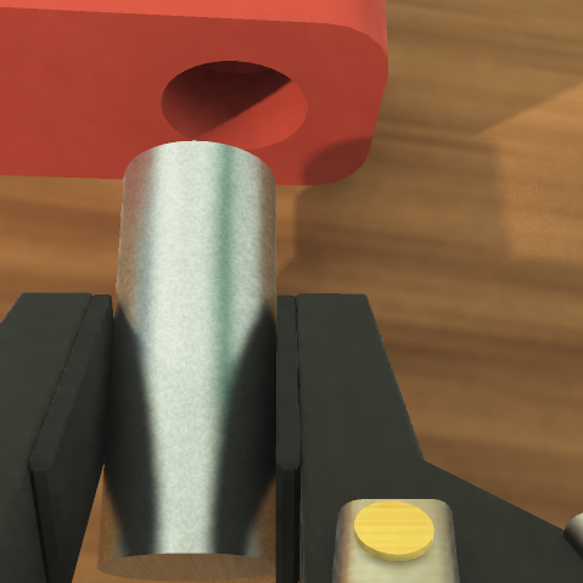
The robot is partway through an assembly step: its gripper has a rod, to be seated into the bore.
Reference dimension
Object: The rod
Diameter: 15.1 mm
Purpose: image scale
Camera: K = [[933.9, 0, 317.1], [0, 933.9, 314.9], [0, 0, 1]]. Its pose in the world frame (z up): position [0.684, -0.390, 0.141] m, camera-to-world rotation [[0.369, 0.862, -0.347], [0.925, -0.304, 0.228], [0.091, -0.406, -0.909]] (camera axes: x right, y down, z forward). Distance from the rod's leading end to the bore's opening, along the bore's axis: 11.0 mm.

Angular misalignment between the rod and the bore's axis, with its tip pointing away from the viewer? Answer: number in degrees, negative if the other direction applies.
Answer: 0
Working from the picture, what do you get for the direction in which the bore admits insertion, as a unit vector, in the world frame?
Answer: [-0.93, 0.36, 0.00]
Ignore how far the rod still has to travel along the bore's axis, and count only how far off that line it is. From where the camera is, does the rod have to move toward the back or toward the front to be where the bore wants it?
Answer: back
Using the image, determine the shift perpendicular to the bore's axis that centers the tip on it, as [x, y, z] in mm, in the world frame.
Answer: [1.1, 3.0, -2.2]
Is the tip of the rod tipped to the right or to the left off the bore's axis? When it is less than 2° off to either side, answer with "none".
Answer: none
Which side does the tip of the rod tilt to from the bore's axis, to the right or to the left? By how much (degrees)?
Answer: 0°
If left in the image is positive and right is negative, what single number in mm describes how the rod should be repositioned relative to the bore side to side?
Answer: -3.3 mm
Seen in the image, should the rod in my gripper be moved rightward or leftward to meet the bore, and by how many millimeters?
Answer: Rightward, 3.3 mm
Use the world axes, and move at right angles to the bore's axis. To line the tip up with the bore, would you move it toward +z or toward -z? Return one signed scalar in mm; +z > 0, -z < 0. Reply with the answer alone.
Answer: -2.2
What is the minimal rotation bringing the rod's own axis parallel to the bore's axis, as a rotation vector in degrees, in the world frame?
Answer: [0, 0, 0]
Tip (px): (200, 183)
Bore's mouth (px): (234, 108)
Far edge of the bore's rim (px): (232, 149)
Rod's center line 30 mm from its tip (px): (191, 478)
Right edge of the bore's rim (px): (306, 112)
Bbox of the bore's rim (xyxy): [161, 61, 307, 149]
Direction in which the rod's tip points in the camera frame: [-0.02, -0.91, 0.40]
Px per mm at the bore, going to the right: 9.3
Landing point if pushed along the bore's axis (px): (204, 94)
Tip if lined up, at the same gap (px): (232, 196)
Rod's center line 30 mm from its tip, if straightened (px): (188, 477)
